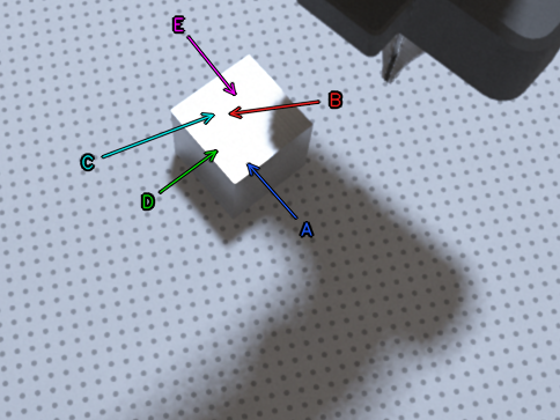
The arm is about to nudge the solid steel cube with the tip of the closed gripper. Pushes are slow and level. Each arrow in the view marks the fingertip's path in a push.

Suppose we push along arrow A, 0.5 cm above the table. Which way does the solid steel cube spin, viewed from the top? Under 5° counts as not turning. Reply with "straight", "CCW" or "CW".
straight
